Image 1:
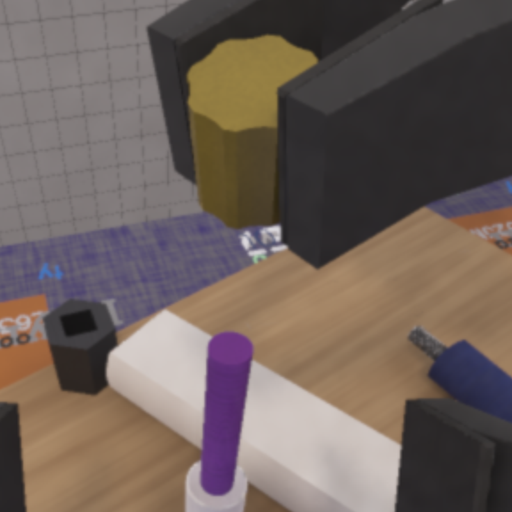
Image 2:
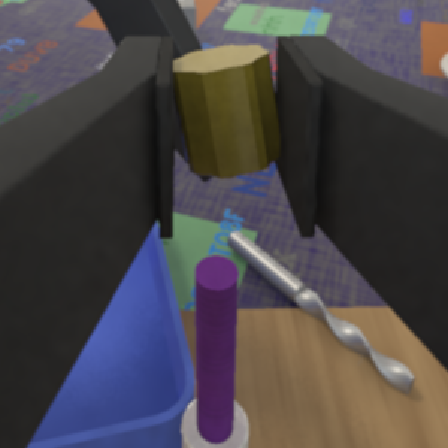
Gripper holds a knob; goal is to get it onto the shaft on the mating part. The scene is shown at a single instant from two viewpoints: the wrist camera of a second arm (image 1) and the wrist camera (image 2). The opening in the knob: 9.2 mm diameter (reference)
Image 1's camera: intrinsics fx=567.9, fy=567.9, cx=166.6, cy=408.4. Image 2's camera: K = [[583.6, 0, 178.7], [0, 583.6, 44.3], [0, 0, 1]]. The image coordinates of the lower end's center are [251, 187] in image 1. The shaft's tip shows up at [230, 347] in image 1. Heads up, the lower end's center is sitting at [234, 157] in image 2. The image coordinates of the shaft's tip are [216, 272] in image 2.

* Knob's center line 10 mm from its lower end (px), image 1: [252, 133]
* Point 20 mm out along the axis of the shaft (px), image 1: [239, 262]
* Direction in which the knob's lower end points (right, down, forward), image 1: [0.13, 0.38, 0.92]
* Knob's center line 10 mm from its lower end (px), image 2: [225, 102]
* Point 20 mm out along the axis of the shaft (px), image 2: [217, 193]
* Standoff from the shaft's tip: 30.9 mm
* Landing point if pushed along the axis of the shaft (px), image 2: [231, 286]
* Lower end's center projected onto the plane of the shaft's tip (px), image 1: [235, 332]

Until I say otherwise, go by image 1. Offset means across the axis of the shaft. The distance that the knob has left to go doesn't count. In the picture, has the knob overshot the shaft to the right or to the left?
It has overshot to the right.

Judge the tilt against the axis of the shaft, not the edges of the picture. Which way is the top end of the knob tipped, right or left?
It's tipped left.

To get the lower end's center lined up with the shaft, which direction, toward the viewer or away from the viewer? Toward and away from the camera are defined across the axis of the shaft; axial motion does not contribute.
Toward

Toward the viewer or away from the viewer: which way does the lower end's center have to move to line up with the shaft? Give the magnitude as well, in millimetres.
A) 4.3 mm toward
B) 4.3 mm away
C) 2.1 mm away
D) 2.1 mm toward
A

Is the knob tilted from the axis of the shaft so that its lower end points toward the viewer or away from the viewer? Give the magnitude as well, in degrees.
16.2 degrees away

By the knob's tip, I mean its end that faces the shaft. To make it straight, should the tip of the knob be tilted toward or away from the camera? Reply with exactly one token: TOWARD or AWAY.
TOWARD

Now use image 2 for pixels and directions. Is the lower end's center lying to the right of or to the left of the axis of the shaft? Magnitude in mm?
2.9 mm right

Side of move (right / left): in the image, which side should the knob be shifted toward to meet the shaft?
Left
